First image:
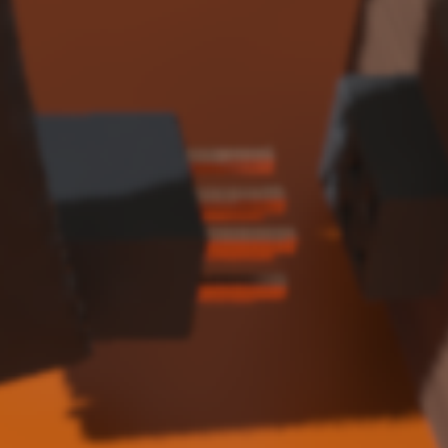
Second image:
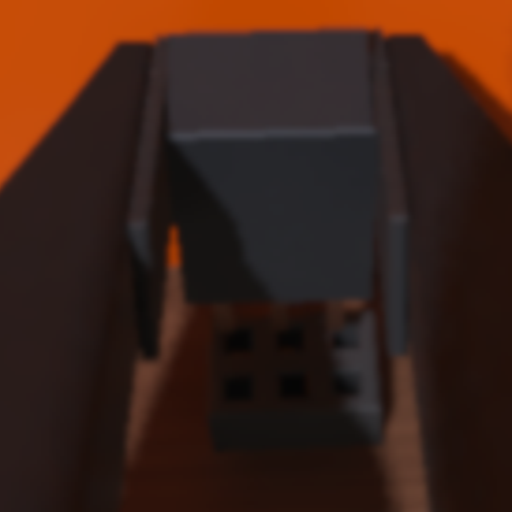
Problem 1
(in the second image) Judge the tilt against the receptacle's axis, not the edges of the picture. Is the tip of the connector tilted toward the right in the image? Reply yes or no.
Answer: no
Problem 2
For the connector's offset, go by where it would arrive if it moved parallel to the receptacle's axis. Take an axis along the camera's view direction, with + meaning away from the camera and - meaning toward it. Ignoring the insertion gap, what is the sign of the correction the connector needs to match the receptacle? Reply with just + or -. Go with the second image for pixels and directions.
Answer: -
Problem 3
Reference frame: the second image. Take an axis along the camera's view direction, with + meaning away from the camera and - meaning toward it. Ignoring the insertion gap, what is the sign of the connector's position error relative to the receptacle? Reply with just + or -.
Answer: +
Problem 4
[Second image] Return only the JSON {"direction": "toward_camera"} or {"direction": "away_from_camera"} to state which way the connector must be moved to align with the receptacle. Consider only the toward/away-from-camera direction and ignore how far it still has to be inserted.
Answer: {"direction": "toward_camera"}
